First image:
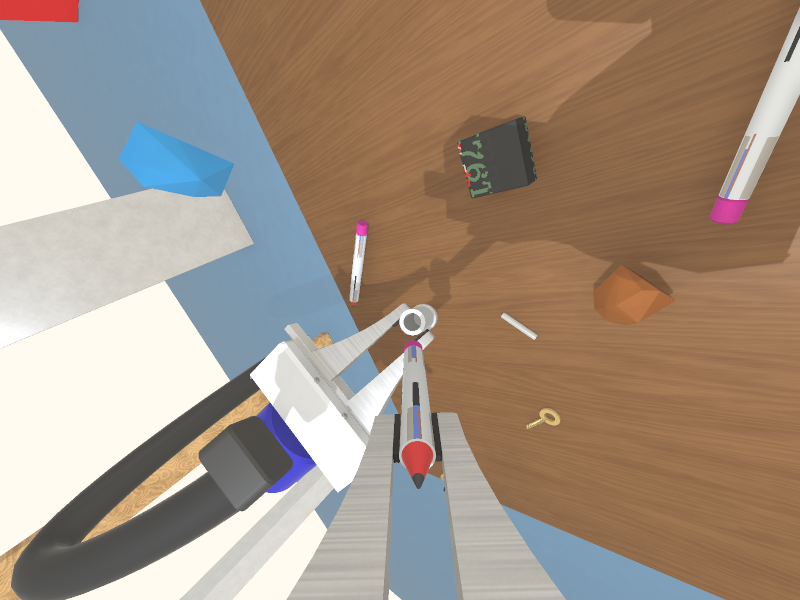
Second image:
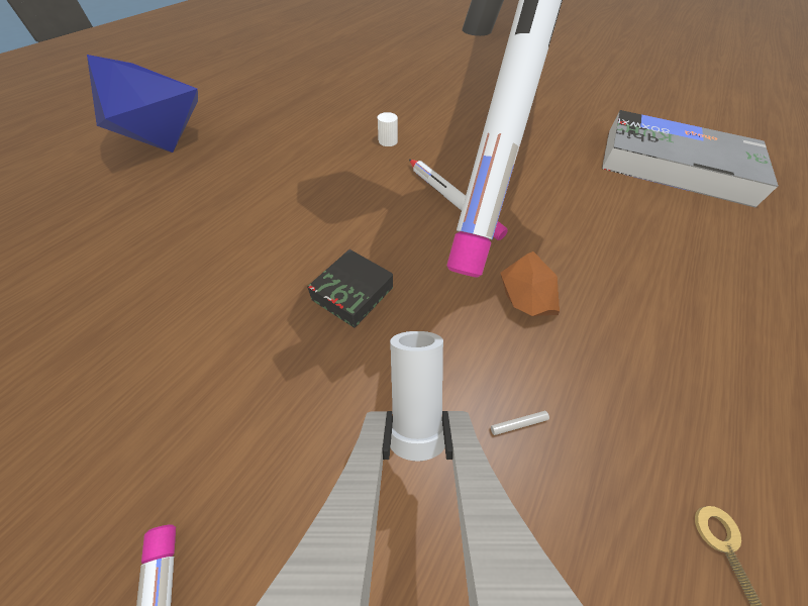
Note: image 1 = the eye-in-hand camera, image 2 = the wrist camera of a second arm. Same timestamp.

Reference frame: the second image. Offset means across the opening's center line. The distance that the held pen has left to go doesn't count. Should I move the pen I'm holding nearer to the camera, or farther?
I should move it farther.

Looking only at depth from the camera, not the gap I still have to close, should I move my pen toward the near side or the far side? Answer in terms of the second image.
Toward the far side.

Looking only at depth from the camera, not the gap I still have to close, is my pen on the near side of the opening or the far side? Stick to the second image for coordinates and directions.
It's on the near side.

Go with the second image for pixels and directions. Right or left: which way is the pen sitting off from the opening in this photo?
right

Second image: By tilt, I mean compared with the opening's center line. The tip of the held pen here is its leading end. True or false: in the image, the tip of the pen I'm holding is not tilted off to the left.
False

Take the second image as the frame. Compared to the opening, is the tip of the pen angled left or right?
Left.

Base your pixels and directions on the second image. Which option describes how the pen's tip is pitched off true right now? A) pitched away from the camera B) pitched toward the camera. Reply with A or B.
B
